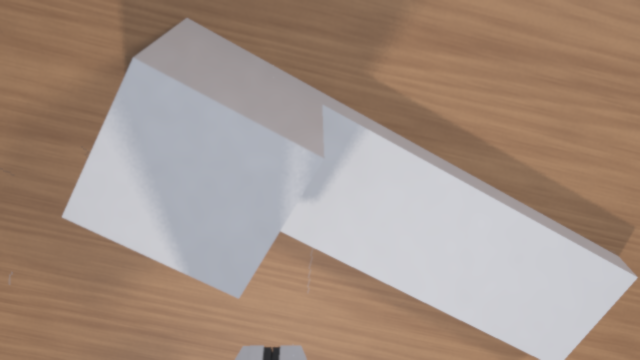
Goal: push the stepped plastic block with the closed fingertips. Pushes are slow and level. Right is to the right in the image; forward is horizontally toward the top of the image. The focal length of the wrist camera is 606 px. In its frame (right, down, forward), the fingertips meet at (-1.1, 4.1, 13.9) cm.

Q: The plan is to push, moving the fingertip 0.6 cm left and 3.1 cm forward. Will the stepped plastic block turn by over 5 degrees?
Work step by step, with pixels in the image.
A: The push goes from (272, 359) to (237, 241).
In the image, it goes mostly up.
The center of mass is at (312, 185). Projected to the push's height, it's at (311, 237).
The push's line passes left of the center of mass.
Pushing up, left of the center of mass, turns it clockwise.
Answer: Yes

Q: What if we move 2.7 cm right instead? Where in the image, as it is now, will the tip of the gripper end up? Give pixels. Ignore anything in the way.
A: (391, 358)

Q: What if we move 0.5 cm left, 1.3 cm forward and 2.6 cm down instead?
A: (257, 254)
